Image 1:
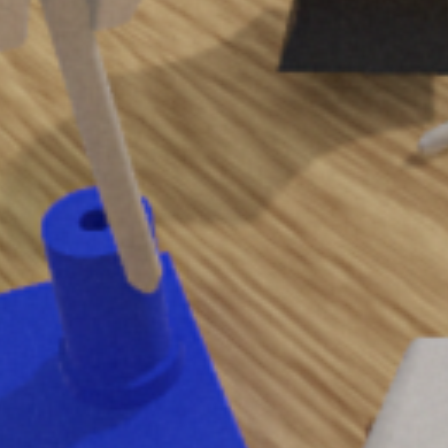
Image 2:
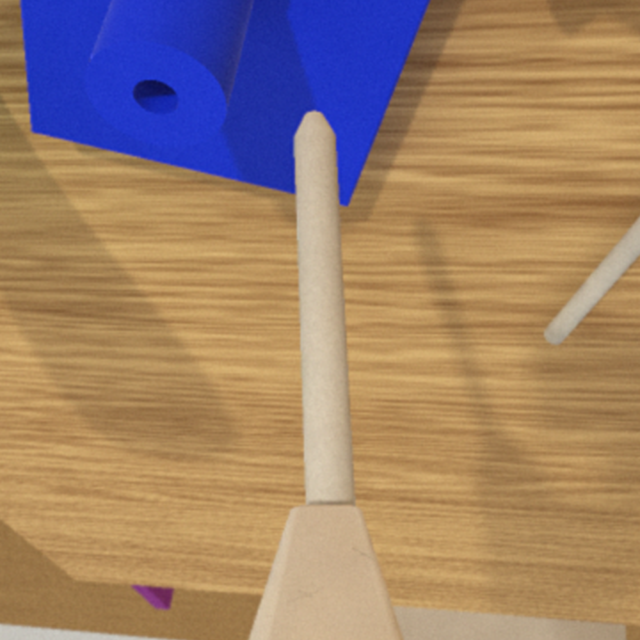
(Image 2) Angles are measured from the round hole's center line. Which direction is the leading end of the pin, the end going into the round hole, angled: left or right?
left
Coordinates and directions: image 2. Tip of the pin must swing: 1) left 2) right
2
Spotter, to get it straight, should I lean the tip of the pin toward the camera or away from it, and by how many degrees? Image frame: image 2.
Away from the camera, 6.5°
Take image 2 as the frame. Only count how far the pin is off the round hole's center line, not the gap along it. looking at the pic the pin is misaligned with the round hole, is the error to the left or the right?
to the right
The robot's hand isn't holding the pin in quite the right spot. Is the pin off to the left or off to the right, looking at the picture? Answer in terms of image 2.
It's off to the right.
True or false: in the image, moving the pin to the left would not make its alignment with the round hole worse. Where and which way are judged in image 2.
True
